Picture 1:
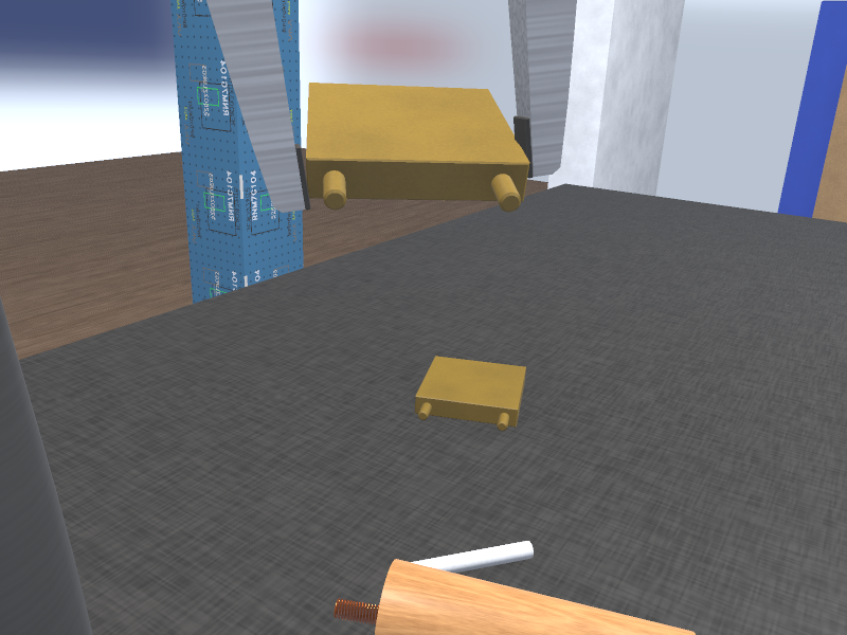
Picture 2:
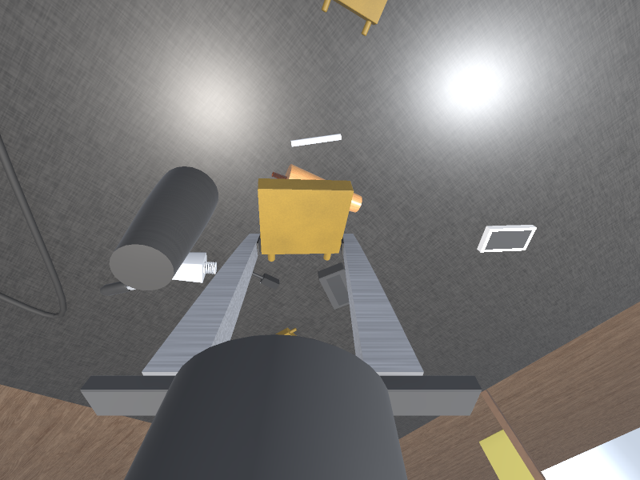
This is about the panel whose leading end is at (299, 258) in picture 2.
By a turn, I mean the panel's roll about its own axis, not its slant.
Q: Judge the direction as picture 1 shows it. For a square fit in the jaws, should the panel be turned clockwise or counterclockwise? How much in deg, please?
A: Counterclockwise, 7°
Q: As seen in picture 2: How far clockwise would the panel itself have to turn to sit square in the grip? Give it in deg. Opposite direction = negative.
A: +7
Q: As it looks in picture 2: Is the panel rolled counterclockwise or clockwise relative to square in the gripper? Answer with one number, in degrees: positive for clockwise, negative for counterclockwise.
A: -7
